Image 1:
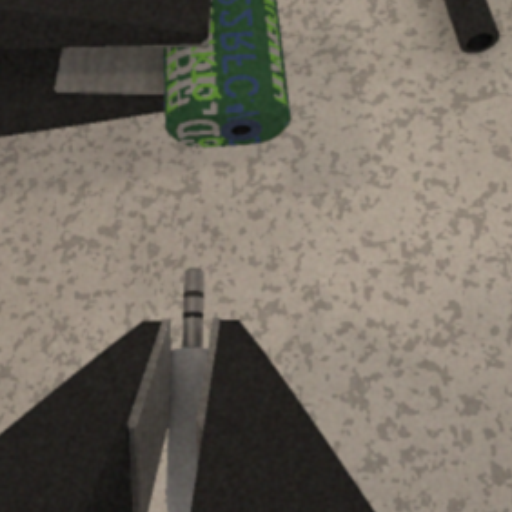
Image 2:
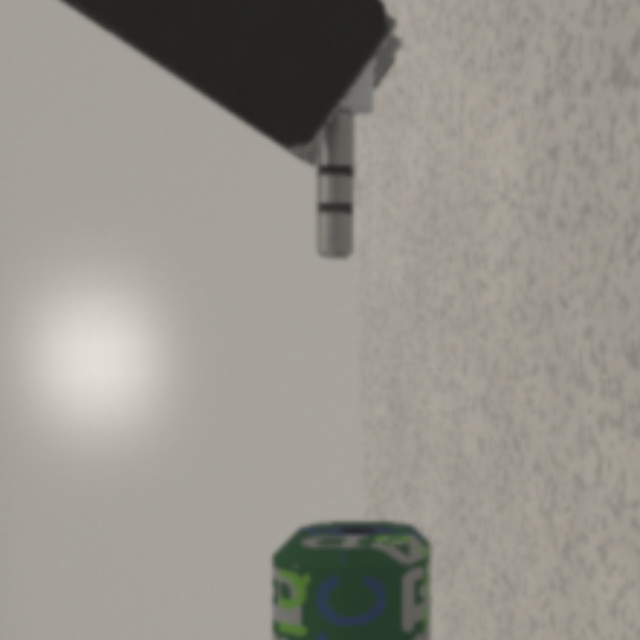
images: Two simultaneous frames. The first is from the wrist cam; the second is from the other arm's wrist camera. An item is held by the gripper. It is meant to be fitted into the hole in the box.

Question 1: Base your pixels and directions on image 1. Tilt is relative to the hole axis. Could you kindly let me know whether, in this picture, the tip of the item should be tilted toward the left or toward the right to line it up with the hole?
The tip should be tilted toward the left.

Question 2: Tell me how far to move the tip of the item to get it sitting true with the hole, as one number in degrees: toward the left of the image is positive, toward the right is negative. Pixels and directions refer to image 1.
4°

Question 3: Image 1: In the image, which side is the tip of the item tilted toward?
Right

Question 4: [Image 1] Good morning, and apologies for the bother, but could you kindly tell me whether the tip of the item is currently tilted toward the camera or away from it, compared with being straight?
Toward

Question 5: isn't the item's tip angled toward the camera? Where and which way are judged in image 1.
yes

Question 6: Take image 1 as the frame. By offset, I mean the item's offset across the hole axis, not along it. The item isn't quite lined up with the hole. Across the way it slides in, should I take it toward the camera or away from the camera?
away

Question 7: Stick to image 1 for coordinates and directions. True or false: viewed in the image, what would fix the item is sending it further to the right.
True
